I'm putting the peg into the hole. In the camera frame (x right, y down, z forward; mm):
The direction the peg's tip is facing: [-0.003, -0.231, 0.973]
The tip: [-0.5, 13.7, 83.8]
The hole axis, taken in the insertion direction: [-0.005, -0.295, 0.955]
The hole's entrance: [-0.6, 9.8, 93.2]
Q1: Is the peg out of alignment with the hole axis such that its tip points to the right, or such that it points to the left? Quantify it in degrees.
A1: 0 degrees
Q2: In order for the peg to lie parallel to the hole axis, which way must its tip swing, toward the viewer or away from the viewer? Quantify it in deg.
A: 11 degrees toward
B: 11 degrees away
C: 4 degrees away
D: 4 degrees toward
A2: D
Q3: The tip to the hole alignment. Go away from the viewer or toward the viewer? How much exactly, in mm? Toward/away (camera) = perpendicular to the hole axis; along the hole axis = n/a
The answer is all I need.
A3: 0.9 mm toward
